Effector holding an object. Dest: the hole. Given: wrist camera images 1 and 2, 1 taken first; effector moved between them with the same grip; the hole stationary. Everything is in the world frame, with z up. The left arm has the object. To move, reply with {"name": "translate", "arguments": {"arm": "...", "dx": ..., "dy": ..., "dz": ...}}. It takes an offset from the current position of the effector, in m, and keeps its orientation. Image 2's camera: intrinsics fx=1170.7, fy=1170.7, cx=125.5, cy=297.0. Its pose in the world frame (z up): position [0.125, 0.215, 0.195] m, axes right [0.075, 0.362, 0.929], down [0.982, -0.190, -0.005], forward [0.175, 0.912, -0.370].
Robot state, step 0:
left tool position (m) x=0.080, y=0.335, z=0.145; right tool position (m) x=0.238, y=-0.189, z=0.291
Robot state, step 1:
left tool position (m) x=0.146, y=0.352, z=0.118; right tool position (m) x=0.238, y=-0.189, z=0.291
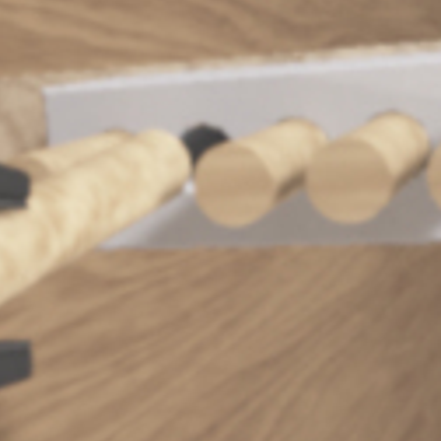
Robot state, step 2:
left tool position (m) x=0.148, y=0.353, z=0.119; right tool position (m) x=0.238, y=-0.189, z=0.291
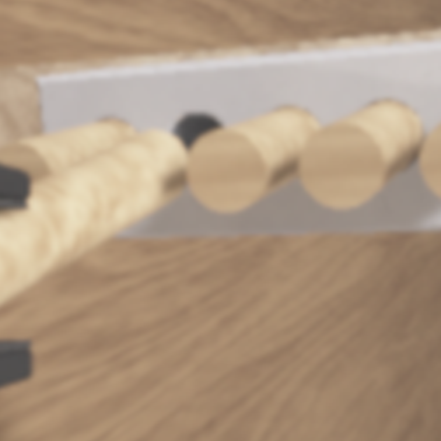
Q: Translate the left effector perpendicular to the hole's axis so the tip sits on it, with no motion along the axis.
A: {"name": "translate", "arguments": {"arm": "left", "dx": 0.000, "dy": 0.000, "dz": -0.001}}
